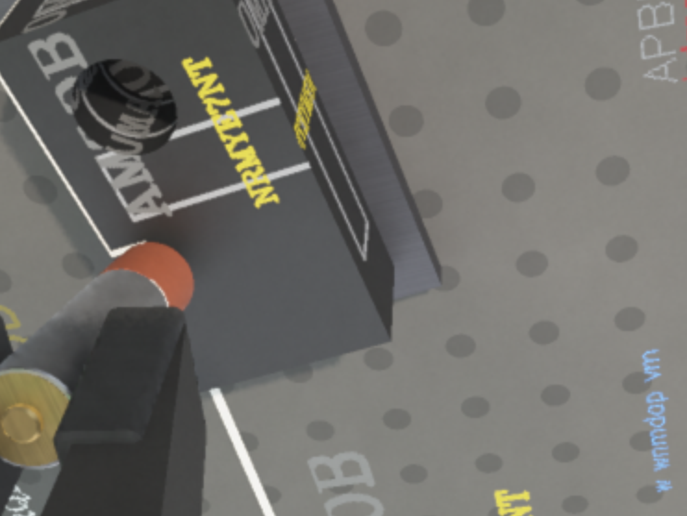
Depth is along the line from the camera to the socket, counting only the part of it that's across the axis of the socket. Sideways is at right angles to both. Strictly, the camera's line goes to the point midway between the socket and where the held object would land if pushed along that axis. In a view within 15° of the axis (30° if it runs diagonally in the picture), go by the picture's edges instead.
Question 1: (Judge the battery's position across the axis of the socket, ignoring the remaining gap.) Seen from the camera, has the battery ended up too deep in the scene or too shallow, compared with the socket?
Too deep
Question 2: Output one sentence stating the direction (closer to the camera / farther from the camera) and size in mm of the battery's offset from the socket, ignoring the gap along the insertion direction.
The battery is 20 mm farther from the camera.
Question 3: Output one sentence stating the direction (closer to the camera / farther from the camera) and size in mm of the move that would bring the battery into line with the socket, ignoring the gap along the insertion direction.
Move it 20 mm closer to the camera.
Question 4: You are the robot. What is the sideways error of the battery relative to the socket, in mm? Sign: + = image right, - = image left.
+11 mm
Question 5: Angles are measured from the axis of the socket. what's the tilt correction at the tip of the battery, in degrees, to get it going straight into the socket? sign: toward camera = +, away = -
+15.6°
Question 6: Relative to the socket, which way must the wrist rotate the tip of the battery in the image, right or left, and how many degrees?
Left, 10.0 degrees
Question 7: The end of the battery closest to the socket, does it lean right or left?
It leans right.
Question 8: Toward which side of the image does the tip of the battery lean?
Right
